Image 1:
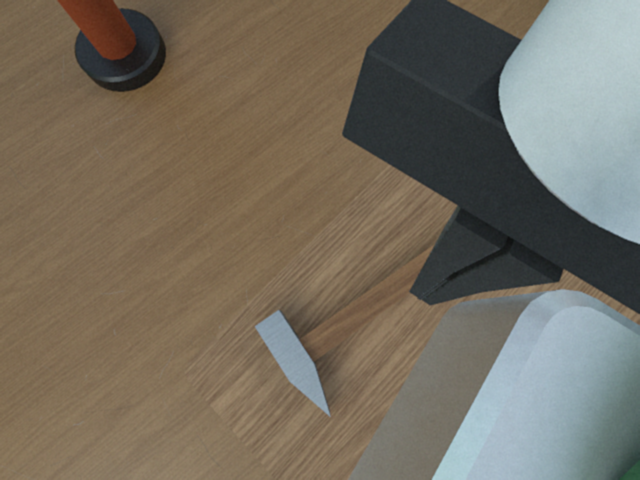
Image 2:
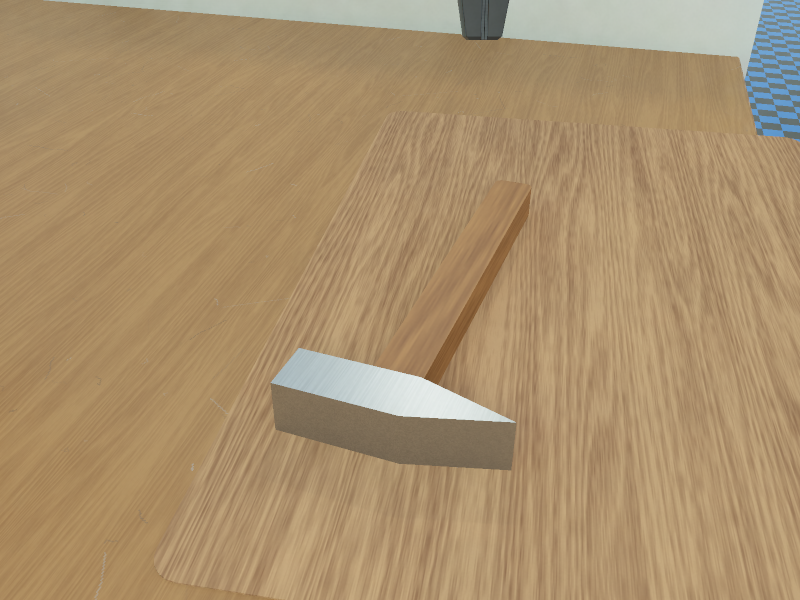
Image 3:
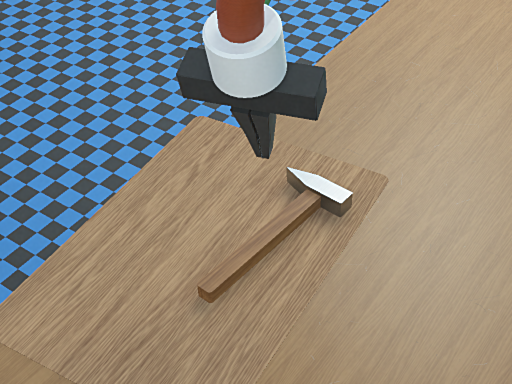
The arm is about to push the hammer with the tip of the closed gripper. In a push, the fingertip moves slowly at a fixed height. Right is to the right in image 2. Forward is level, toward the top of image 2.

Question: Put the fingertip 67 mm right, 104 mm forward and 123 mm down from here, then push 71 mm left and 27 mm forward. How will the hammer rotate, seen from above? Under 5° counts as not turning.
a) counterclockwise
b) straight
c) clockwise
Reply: a
